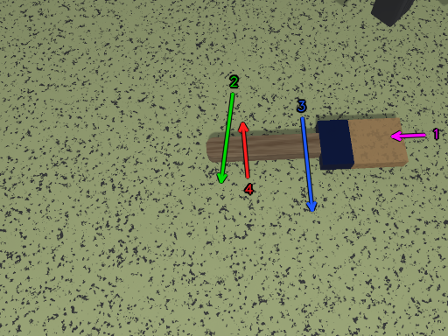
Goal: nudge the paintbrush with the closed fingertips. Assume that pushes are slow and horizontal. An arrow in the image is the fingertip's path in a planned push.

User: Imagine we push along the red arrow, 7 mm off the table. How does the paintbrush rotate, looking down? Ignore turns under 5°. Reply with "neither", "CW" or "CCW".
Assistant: CW

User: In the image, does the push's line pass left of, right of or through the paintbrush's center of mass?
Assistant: Left of it

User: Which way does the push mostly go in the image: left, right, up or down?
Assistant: up
